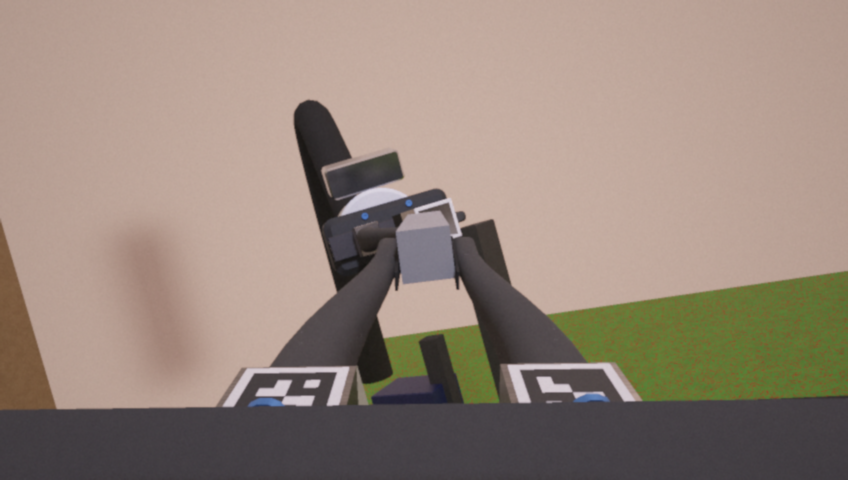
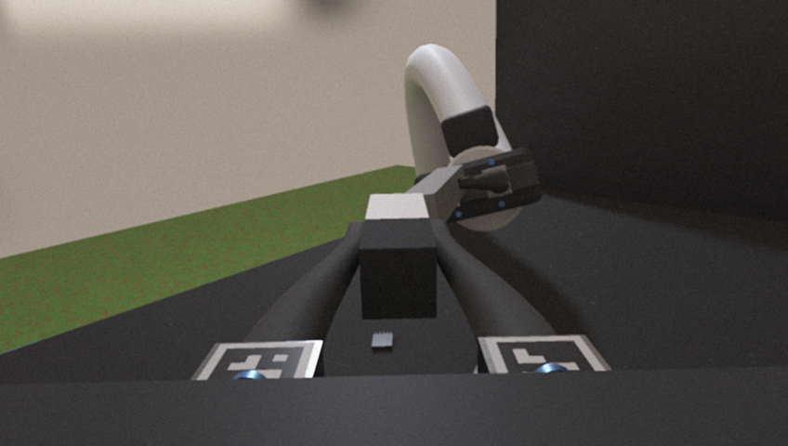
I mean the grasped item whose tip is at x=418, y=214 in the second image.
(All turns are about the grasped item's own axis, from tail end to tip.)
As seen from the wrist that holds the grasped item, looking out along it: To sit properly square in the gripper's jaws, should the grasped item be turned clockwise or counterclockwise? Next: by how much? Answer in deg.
6 degrees clockwise
